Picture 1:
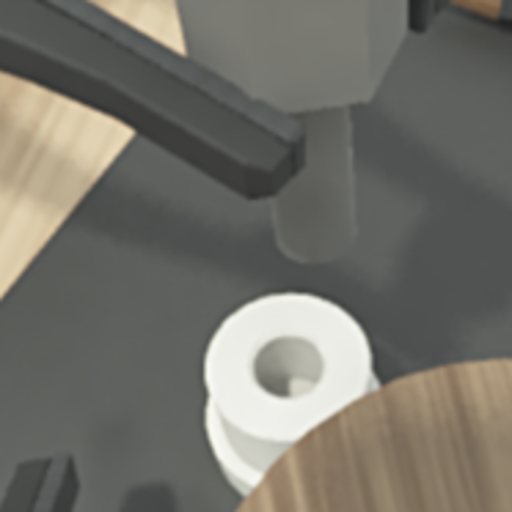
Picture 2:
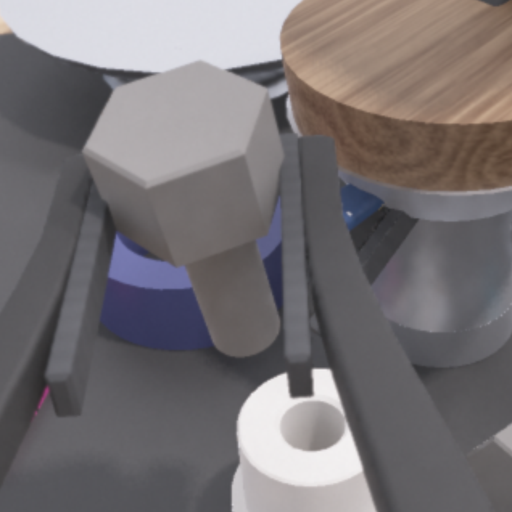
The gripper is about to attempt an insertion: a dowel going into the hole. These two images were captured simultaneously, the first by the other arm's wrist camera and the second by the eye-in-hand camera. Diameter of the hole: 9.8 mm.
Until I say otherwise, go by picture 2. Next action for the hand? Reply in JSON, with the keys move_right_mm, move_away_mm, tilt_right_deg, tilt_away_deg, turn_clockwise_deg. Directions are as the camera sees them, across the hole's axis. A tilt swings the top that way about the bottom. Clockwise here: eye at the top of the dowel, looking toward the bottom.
{"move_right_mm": 8.2, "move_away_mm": -0.3, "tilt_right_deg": 8, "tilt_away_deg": 7, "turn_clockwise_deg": 0}
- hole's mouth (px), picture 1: [288, 364]
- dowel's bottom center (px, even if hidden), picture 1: [316, 240]
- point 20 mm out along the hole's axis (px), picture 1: [275, 283]
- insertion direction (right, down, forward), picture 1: [0.03, 0.37, 0.93]
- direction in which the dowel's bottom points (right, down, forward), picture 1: [0.06, 0.53, 0.84]
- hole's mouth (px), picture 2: [312, 422]
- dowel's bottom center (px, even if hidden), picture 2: [247, 332]
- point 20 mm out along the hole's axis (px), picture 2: [307, 322]
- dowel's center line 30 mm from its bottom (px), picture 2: [194, 174]
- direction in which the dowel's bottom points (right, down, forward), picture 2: [0.17, 0.72, 0.67]
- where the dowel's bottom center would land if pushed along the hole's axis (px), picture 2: [256, 425]
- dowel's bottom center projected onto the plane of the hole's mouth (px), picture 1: [323, 319]
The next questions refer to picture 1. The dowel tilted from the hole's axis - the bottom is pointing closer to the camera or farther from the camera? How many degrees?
closer, 11°
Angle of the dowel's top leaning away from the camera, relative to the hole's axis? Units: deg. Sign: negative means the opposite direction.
11
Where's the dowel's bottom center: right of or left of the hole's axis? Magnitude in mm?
right, 5.4 mm
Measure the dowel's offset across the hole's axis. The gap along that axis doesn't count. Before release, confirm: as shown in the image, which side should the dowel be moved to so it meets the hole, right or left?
Left
